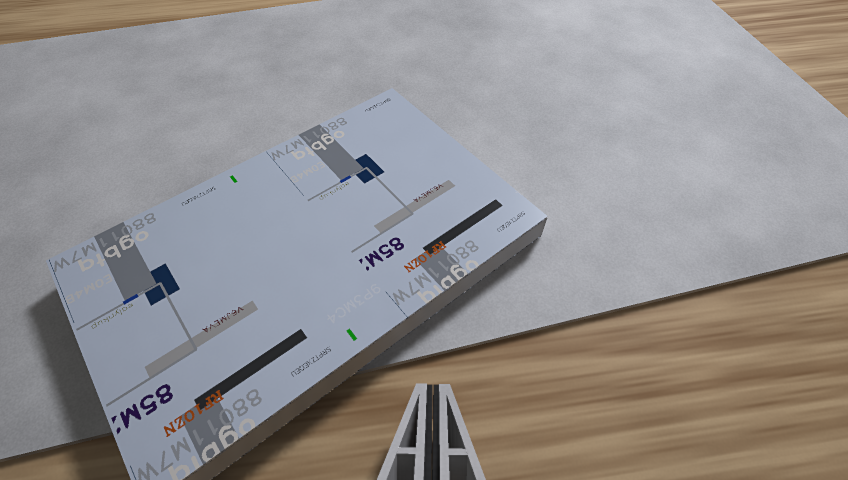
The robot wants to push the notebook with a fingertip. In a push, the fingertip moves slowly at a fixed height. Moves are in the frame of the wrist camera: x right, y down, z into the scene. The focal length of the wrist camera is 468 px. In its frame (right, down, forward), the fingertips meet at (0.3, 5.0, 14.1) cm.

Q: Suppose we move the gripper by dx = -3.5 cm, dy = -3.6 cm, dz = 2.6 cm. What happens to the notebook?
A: It slides along with almost no turn.
